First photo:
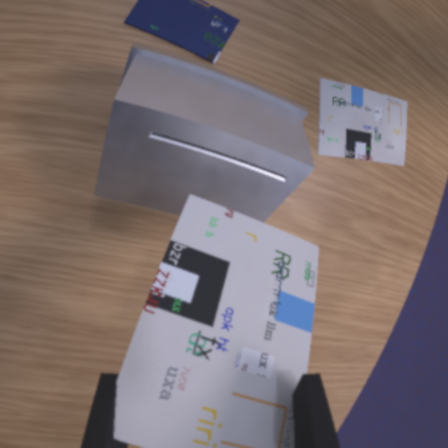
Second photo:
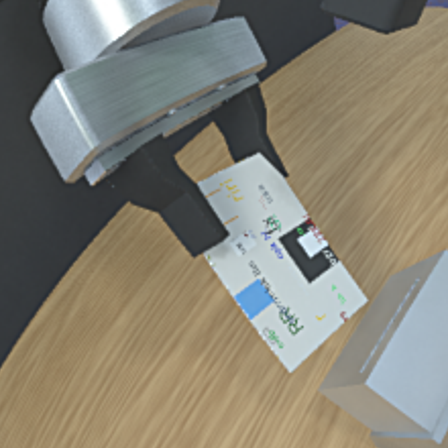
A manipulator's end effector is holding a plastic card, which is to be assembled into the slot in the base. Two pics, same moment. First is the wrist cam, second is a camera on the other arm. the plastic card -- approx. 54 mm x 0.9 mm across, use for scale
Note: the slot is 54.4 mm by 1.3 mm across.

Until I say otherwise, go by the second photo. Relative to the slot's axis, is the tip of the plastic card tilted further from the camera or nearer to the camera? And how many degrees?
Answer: Nearer, 6 degrees

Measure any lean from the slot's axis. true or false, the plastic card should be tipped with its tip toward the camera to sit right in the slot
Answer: false

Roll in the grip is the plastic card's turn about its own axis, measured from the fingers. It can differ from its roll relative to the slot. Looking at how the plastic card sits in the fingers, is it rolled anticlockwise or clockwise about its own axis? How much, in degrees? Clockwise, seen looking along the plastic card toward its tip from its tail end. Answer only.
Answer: Clockwise, 16 degrees

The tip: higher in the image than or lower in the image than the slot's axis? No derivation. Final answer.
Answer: Lower

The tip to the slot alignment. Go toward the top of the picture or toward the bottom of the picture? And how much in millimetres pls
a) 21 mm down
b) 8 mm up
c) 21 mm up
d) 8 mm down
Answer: c

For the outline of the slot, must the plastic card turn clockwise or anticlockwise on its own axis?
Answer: Clockwise

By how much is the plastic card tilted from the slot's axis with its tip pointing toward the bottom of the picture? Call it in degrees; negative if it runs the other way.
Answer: 12

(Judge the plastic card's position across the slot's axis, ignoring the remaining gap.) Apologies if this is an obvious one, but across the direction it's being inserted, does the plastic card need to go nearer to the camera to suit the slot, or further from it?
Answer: nearer

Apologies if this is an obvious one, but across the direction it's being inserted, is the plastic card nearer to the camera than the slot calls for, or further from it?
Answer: further

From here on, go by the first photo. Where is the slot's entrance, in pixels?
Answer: (223, 156)

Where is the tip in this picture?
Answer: (256, 220)

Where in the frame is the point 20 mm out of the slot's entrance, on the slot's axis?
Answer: (223, 196)

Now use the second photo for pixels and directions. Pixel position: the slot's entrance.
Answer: (391, 321)

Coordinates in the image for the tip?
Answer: (331, 334)

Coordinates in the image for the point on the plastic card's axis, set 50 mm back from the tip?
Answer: (263, 239)

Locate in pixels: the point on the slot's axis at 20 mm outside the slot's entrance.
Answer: (358, 292)

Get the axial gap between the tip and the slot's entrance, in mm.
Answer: 17 mm

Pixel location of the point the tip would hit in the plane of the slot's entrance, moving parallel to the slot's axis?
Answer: (360, 358)

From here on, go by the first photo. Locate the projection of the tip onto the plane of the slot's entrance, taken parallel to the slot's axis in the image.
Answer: (254, 187)
